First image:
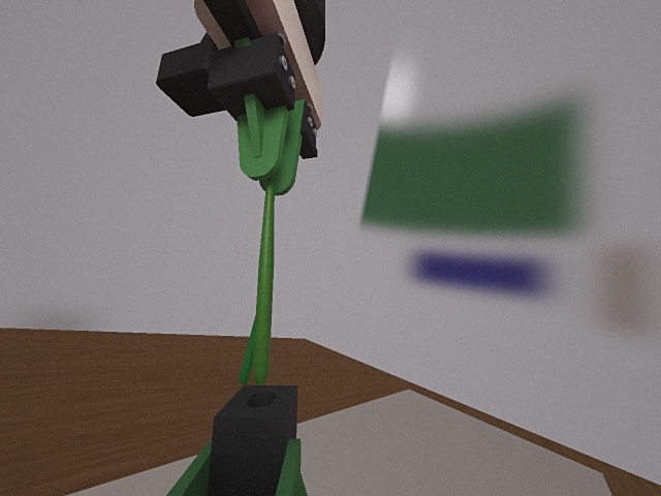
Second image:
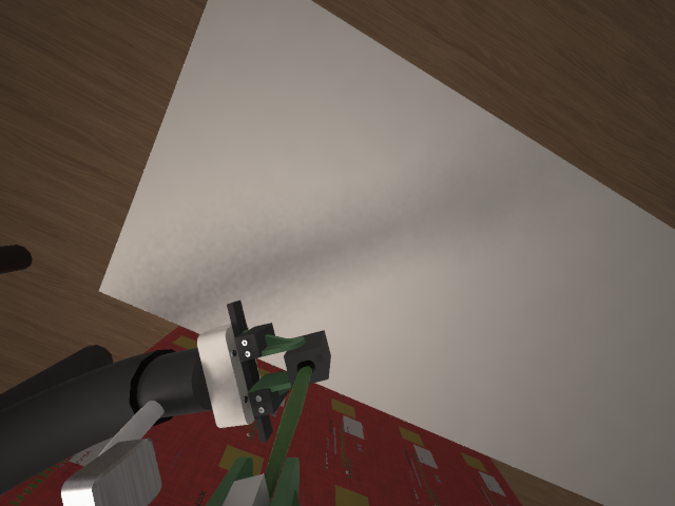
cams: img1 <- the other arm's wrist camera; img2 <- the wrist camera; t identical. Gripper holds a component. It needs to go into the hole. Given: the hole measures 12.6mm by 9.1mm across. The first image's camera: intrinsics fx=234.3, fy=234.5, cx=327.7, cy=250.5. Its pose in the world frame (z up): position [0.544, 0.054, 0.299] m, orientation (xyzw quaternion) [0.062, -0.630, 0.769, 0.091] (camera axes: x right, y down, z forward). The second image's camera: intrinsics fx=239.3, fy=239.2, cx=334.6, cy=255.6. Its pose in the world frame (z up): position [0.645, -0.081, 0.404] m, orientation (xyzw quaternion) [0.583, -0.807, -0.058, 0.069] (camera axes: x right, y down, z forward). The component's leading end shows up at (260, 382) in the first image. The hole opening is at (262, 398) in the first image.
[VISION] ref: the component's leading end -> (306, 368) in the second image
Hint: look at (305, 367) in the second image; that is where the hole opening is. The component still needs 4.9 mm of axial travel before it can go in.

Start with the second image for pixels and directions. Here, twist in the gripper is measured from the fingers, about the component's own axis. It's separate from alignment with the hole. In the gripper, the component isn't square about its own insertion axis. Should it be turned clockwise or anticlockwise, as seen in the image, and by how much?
clockwise, 14°
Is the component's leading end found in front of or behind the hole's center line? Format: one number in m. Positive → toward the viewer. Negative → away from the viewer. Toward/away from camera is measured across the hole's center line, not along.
+0.0017
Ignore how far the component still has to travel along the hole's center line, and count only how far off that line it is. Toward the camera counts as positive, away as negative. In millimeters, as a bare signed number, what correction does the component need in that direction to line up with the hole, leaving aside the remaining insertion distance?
-1.7
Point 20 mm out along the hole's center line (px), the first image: (264, 338)
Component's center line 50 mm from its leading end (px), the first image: (267, 246)
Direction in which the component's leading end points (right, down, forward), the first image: [0.00, 0.98, -0.19]
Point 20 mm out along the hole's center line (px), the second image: (300, 383)
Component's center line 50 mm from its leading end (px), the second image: (289, 420)
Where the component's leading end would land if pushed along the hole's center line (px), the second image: (307, 365)
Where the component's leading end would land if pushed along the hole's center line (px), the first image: (259, 397)
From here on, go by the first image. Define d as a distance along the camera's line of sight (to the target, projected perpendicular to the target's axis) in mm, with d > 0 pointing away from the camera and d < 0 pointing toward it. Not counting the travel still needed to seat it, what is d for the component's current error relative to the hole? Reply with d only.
1.6
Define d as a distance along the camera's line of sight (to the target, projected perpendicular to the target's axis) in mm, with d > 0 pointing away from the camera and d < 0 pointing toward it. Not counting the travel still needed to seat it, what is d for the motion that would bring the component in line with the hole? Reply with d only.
-1.6
